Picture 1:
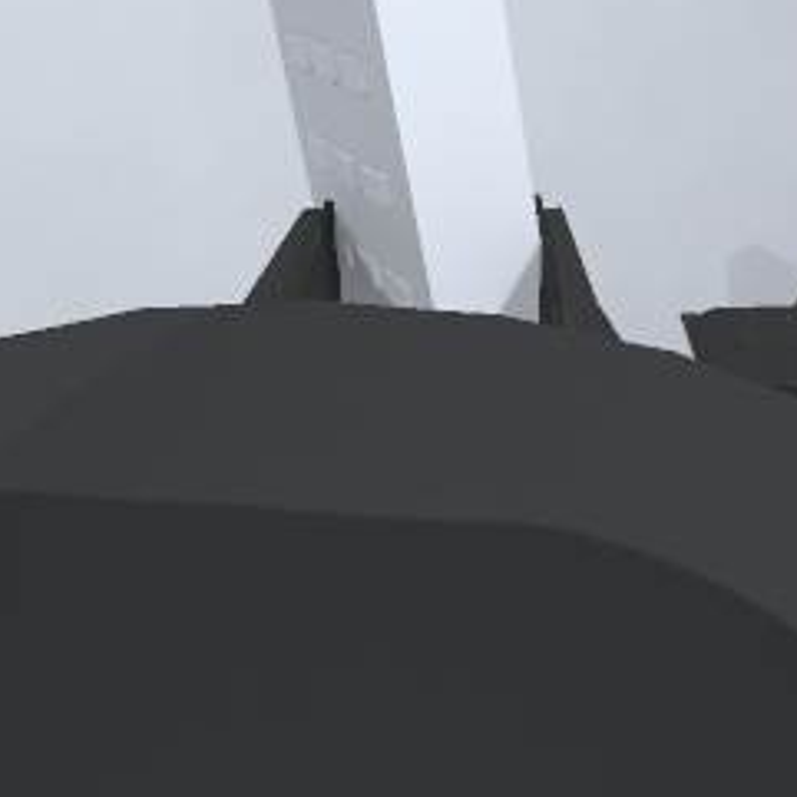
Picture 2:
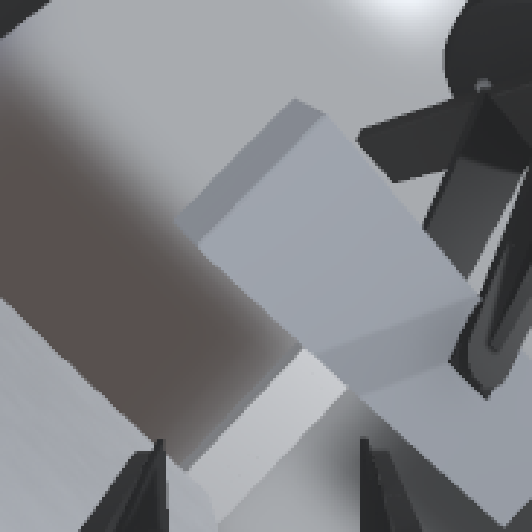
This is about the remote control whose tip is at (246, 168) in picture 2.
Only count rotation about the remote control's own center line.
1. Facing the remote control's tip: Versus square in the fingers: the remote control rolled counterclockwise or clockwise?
clockwise
